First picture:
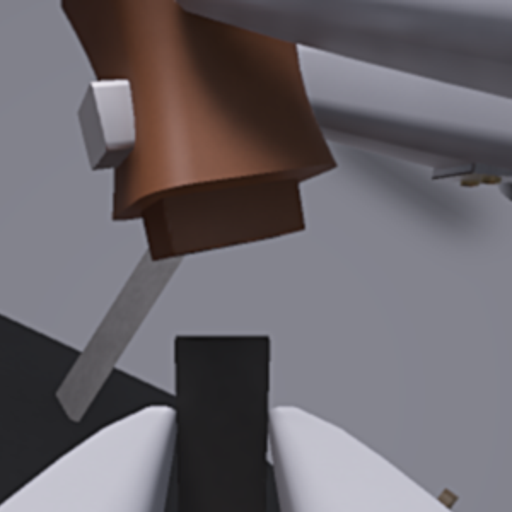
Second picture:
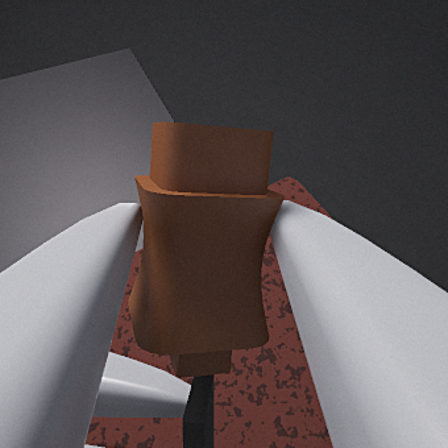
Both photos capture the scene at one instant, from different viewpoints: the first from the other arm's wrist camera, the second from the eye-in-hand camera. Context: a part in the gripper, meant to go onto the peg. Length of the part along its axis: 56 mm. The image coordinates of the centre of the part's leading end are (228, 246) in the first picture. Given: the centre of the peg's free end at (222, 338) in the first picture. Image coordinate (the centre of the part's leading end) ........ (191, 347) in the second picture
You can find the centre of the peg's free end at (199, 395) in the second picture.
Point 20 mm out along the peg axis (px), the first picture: (222, 225)
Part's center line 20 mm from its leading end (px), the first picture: (204, 122)
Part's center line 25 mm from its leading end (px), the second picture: (199, 253)
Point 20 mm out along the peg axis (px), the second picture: (198, 334)
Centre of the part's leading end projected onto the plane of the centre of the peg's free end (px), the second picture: (192, 397)
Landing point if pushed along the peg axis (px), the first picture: (227, 339)
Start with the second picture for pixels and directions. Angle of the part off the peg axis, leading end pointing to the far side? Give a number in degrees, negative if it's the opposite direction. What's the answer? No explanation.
-10
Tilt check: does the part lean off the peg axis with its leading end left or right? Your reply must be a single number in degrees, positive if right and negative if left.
-5
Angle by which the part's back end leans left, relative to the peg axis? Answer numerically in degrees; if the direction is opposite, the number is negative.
-5
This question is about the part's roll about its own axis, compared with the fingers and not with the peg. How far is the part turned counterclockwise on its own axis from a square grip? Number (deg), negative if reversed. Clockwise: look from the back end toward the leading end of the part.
15
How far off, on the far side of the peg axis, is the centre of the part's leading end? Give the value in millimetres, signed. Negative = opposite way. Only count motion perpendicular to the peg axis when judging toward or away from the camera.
-0.7
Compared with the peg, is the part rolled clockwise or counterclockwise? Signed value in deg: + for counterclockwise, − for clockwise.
25
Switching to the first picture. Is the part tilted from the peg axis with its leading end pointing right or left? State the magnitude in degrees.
11 degrees right
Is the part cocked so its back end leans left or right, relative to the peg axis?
Left
